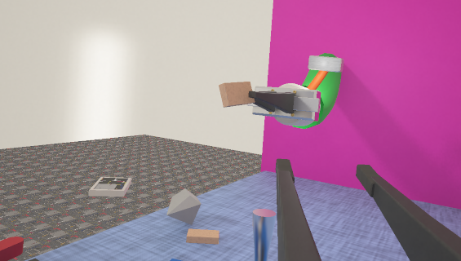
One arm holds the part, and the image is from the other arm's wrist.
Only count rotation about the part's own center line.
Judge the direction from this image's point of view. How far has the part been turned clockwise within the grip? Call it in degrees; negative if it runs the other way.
-19
